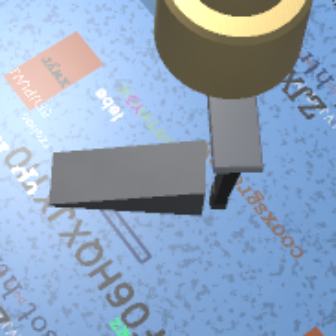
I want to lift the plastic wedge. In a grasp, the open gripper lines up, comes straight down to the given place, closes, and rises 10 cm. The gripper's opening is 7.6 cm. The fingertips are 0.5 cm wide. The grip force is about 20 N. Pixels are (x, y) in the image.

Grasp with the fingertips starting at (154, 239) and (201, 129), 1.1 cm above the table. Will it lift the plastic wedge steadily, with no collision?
Yes
